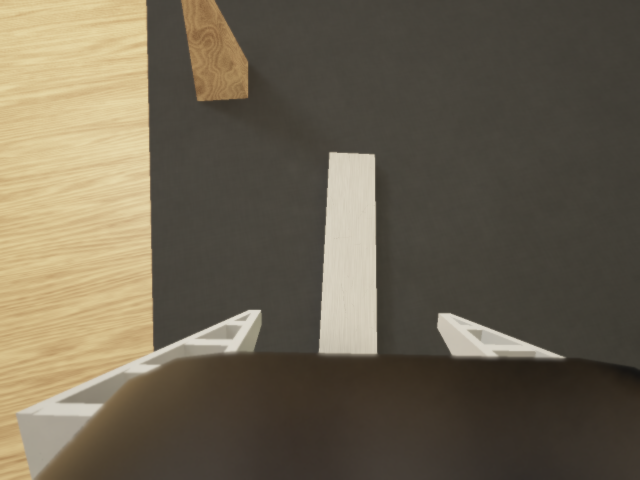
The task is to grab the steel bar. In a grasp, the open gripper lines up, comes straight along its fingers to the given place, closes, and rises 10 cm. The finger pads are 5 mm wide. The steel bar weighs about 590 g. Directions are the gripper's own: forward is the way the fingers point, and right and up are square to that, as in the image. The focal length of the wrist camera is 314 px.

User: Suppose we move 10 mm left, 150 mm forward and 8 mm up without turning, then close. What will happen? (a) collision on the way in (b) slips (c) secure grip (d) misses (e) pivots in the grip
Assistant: a

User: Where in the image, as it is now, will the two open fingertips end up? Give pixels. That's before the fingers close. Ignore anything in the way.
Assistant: [284, 219] and [359, 220]

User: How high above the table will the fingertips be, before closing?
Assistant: 5 mm
